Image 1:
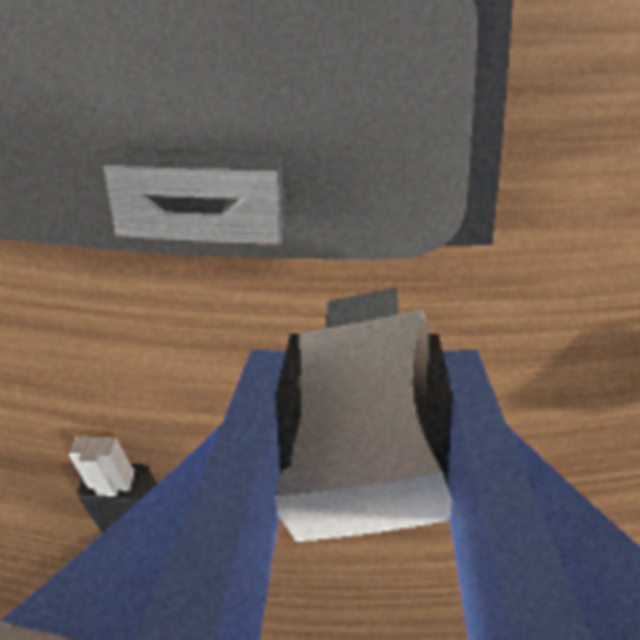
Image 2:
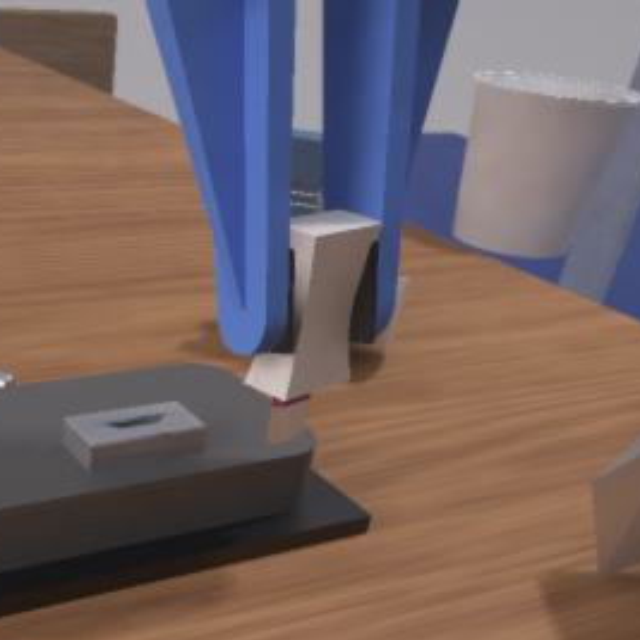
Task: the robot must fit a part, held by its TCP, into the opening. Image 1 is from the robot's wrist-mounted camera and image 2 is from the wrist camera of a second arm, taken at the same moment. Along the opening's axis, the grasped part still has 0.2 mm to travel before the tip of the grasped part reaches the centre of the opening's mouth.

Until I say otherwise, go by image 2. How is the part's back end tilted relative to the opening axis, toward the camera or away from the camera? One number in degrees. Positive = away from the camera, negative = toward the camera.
+1
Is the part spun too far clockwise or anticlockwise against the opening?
anticlockwise
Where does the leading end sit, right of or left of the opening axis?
right
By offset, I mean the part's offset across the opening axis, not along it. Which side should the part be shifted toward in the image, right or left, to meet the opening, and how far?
Left, 31.2 mm
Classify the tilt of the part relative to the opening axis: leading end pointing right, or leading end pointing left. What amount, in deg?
0°
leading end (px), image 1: (362, 297)
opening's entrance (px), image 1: (191, 207)
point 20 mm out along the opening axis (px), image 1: (161, 288)
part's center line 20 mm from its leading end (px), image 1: (363, 384)
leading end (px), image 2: (286, 438)
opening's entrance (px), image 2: (136, 421)
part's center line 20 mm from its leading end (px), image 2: (305, 343)
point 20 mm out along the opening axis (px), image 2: (145, 326)
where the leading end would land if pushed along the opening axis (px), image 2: (286, 439)
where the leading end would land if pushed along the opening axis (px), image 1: (362, 296)
